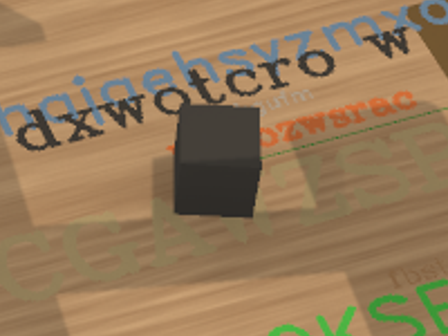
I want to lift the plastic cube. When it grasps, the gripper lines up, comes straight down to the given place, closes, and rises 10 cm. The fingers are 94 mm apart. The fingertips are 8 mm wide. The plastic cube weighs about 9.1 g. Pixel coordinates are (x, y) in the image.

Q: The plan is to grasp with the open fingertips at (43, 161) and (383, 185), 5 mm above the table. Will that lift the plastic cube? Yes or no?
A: Yes
